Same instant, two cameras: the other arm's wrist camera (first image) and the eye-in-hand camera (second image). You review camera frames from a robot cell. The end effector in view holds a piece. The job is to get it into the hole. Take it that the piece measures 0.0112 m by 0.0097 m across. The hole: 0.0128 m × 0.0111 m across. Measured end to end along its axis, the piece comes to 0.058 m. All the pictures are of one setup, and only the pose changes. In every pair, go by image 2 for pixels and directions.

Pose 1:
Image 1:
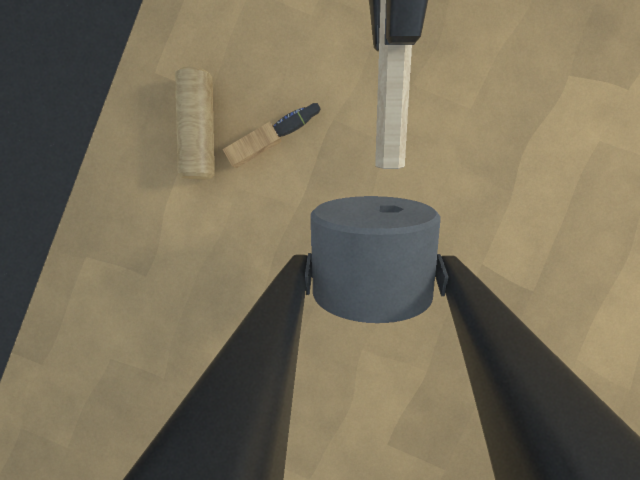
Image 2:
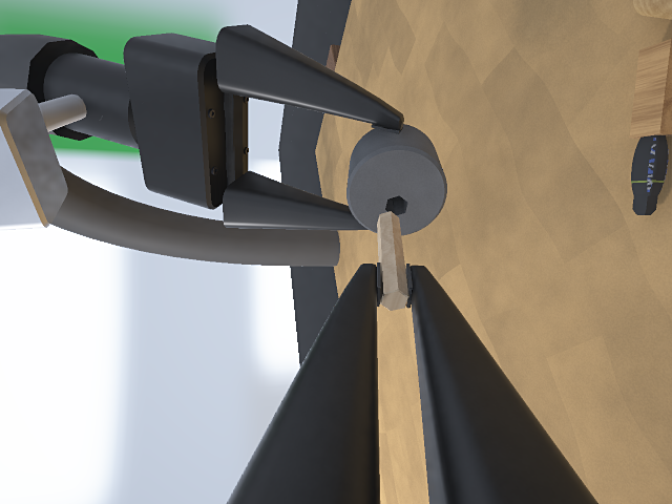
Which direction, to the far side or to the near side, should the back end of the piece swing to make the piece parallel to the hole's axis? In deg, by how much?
0°
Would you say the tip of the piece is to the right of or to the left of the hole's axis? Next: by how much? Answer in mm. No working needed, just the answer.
5 mm left
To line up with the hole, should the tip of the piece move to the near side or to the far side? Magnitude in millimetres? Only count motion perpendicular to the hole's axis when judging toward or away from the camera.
2 mm to the far side
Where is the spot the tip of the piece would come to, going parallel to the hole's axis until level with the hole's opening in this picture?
[386, 203]
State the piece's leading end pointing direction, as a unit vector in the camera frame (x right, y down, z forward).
[0.05, -0.58, 0.81]

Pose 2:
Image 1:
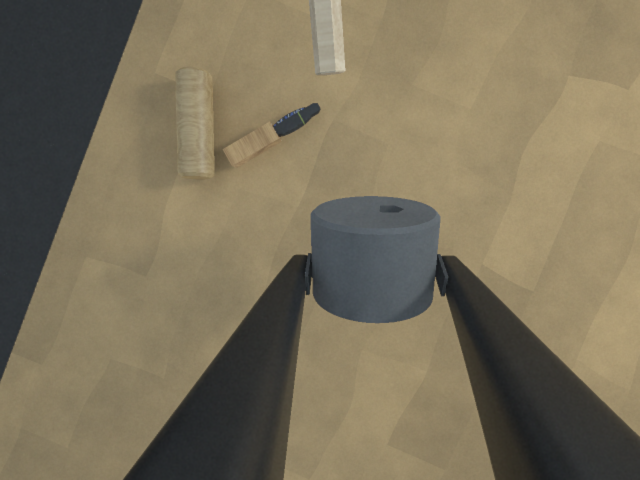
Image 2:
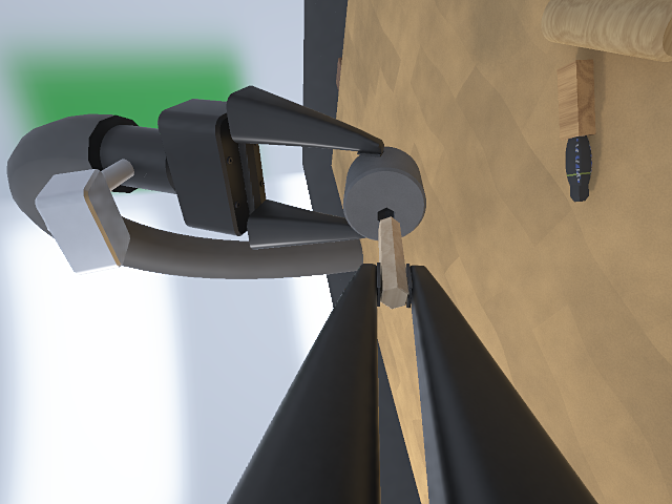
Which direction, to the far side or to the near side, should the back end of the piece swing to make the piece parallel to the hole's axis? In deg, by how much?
4° to the far side
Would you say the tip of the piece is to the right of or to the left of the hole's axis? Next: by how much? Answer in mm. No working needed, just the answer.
1 mm right
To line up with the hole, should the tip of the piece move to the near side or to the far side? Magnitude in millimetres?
24 mm to the far side
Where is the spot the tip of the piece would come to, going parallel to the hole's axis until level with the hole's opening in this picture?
[386, 182]
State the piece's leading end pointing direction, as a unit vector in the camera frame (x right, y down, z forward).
[0.06, -0.51, 0.86]

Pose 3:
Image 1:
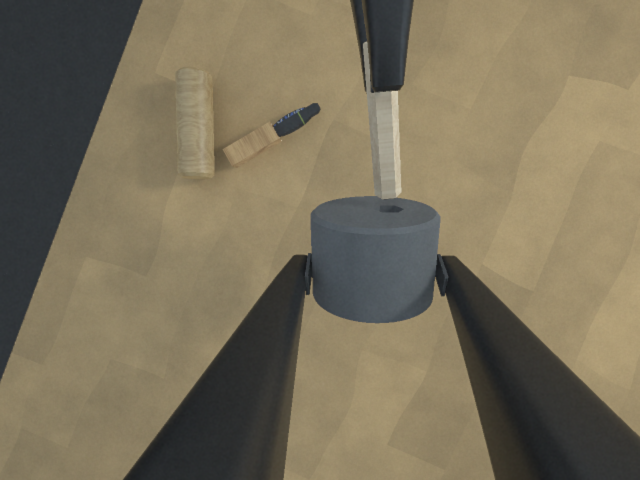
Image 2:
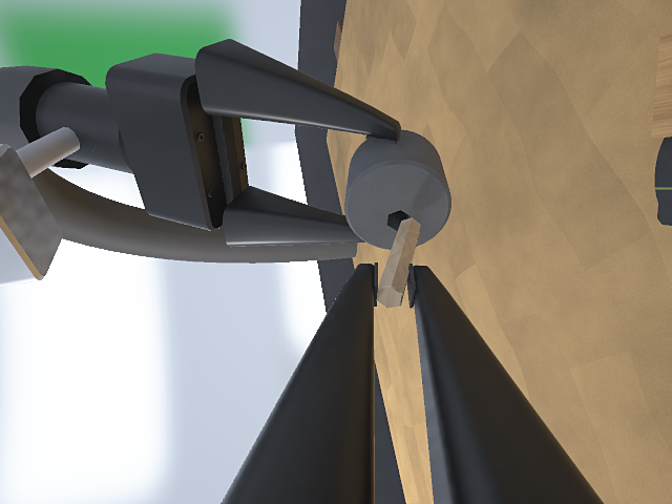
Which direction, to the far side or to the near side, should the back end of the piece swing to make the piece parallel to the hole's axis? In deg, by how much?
9° to the far side
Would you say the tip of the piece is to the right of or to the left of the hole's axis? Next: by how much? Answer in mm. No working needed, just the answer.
5 mm right
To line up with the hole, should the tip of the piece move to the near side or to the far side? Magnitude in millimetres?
1 mm to the near side
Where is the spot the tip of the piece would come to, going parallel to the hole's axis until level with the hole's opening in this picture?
[409, 221]
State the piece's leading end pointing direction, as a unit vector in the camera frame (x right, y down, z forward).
[0.27, -0.50, 0.82]
